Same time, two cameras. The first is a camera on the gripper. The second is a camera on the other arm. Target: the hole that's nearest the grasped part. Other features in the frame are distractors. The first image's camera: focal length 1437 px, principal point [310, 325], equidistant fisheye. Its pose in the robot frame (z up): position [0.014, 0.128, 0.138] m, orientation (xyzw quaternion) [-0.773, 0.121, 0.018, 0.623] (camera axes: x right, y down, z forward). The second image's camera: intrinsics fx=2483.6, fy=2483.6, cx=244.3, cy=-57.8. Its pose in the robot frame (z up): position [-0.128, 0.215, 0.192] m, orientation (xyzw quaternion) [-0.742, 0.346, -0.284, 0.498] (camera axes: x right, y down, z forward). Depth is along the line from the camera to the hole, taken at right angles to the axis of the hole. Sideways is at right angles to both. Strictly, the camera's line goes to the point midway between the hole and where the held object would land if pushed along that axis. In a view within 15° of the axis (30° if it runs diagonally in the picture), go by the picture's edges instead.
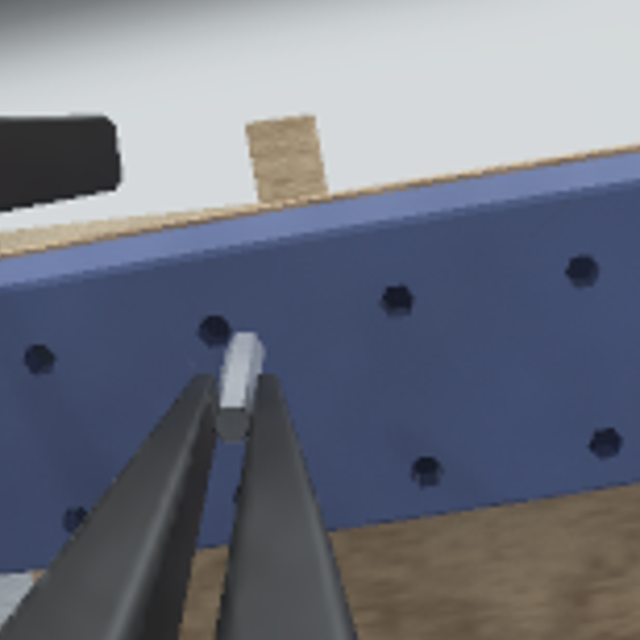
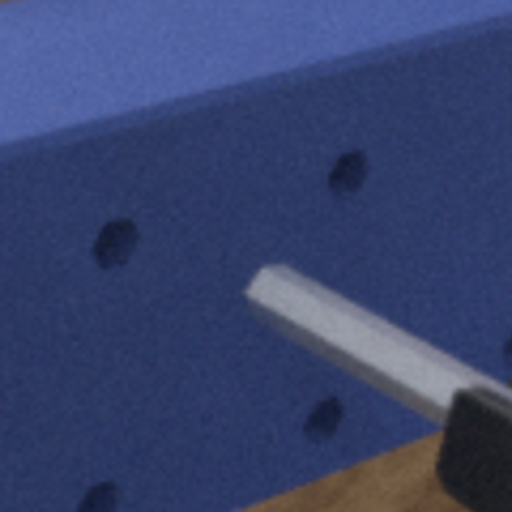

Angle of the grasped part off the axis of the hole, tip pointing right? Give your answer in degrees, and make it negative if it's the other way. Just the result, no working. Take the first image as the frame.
-3
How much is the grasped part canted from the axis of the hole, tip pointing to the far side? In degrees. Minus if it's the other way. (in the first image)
2
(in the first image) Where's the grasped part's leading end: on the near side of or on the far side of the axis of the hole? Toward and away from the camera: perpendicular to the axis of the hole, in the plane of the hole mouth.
near side
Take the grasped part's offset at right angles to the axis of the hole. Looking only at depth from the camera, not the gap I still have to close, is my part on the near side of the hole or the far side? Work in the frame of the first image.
It's on the near side.
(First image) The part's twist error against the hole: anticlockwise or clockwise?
The twist error is clockwise.
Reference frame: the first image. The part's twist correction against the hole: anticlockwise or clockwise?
The twist correction is anticlockwise.
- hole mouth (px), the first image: [214, 331]
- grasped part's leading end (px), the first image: [245, 348]
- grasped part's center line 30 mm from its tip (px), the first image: [234, 409]
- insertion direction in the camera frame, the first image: [0.07, -0.24, 0.97]
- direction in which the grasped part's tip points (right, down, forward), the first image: [0.00, -0.22, 0.97]
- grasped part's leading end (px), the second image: [264, 289]
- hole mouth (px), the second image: [116, 244]
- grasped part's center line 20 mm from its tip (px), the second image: [436, 386]
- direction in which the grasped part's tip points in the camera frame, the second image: [-0.69, -0.30, 0.66]
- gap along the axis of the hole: 0.013 m
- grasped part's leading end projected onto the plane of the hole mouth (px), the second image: [171, 229]
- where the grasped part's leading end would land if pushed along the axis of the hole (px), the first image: [255, 326]
